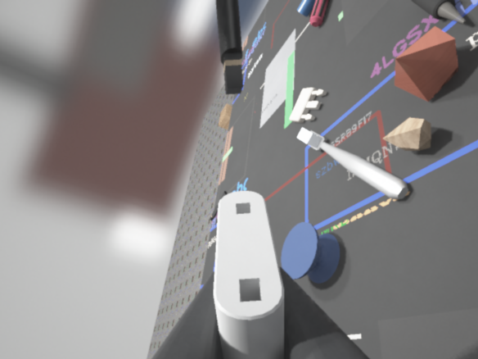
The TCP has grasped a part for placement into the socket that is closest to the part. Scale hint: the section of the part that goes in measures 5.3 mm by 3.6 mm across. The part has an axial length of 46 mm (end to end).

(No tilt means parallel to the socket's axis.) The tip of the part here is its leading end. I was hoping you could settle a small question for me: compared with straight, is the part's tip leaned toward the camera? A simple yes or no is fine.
Yes
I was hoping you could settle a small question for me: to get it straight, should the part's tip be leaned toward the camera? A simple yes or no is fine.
No
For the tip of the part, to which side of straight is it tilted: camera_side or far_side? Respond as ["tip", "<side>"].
["tip", "camera_side"]
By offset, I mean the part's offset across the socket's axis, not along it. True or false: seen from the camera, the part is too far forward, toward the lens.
False
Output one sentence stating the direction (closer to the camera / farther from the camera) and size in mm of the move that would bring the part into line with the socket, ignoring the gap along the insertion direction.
Move it 1.8 mm closer to the camera.
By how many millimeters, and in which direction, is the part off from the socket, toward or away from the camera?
1.8 mm away from the camera
